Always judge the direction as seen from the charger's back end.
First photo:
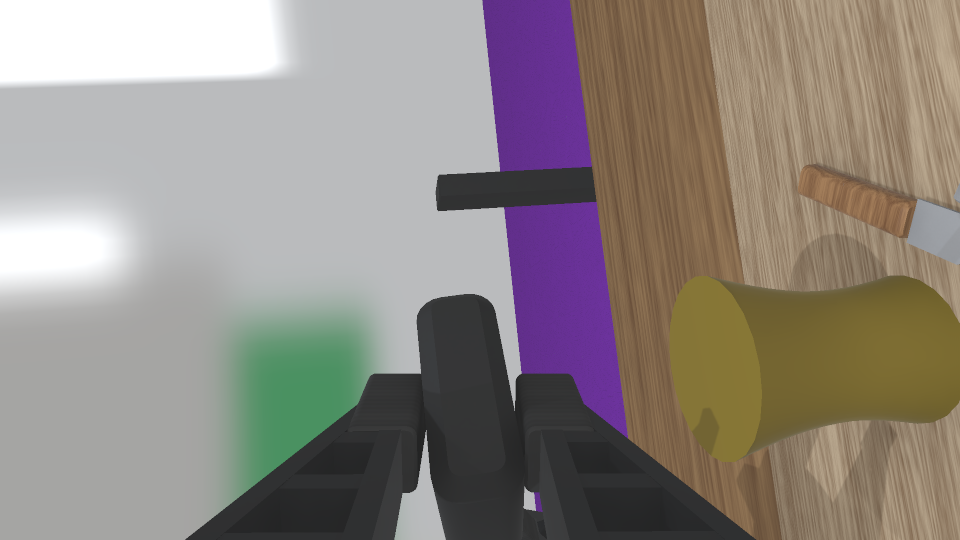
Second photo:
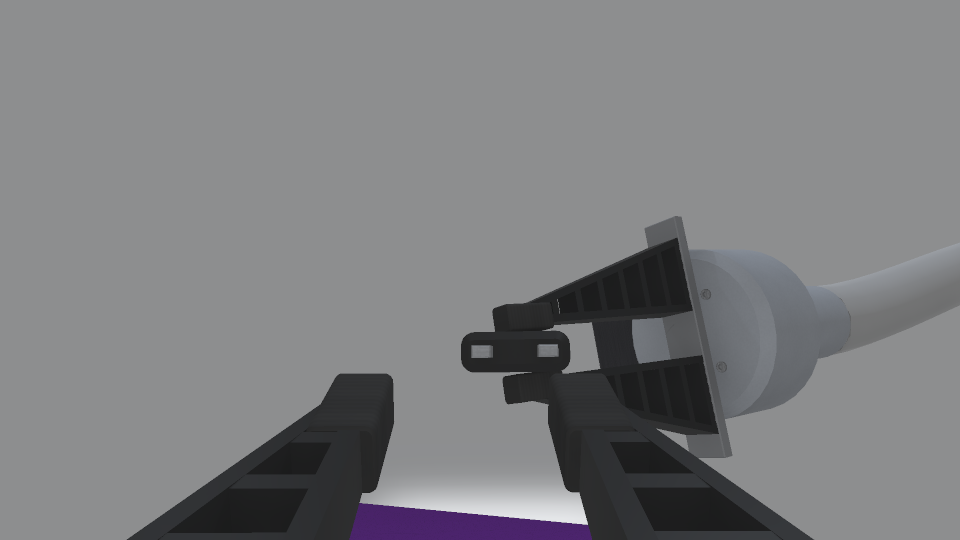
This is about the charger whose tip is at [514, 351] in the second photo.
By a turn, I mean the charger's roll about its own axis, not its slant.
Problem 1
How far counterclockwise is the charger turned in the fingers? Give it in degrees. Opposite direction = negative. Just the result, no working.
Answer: 7.5
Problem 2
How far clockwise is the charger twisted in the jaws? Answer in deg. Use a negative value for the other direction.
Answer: -7.5
